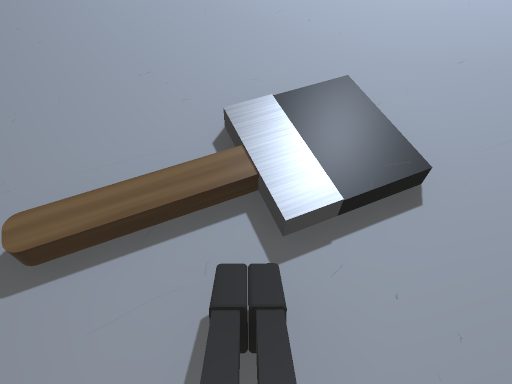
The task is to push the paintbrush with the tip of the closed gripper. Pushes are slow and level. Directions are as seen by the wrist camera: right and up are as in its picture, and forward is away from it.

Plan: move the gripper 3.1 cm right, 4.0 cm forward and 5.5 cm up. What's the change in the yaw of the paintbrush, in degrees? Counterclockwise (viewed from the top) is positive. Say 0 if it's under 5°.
26
